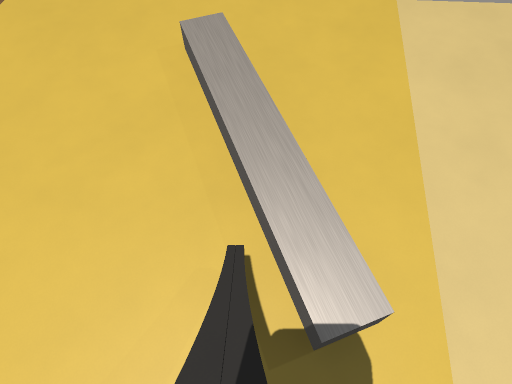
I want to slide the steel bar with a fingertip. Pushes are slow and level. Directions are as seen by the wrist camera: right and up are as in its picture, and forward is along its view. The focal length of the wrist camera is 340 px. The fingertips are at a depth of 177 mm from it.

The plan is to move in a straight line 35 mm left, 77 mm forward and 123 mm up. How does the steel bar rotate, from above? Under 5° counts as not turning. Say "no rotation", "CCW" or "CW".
no rotation

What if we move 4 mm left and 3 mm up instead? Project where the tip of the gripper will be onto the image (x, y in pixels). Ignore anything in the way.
(229, 246)

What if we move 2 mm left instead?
(231, 252)

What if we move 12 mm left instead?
(212, 252)

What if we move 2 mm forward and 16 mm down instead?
(236, 281)

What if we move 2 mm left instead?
(231, 252)
